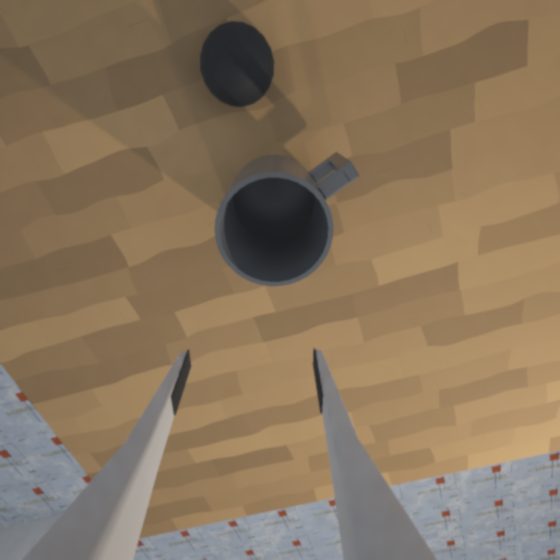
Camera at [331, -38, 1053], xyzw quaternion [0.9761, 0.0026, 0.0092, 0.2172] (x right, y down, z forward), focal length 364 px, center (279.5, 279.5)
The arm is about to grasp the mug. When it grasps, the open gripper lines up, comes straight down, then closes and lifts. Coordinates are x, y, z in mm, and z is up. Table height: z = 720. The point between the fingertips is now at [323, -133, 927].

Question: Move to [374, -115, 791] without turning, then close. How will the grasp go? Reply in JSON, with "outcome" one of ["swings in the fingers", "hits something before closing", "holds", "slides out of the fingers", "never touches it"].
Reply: {"outcome": "holds"}

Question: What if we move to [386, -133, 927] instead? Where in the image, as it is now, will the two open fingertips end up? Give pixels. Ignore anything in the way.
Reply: [338, 357] and [459, 356]

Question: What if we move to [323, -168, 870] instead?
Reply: [215, 345] and [300, 344]
